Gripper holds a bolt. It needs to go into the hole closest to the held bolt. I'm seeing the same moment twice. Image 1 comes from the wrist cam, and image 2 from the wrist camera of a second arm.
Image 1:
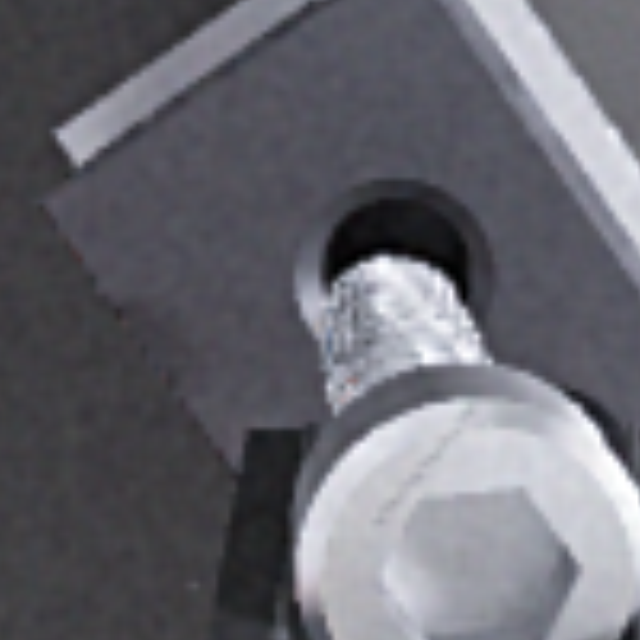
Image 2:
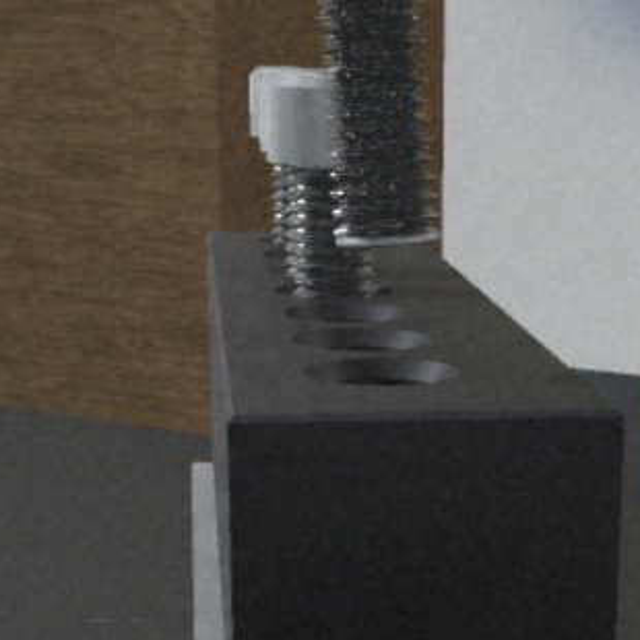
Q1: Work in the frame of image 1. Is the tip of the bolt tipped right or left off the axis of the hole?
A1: Left
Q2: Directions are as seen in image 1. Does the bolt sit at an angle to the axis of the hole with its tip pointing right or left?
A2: Left
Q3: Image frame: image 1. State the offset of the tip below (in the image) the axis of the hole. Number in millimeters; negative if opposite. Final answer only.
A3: +2
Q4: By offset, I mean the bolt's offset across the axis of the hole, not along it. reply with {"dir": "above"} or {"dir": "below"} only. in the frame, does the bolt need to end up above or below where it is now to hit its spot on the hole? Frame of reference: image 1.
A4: {"dir": "above"}
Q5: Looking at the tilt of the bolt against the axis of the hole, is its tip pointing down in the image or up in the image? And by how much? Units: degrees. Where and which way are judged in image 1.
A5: Down, 1°
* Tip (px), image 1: (390, 328)
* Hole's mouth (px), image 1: (395, 276)
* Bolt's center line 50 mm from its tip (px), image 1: (442, 476)
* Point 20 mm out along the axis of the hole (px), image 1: (388, 320)
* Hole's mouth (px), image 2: (381, 371)
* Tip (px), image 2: (389, 243)
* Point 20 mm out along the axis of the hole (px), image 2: (380, 186)
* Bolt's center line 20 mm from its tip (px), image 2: (373, 52)
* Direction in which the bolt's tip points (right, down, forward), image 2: [0.07, 0.97, 0.25]
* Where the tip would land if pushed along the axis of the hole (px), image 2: (389, 368)
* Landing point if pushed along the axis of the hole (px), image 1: (395, 297)
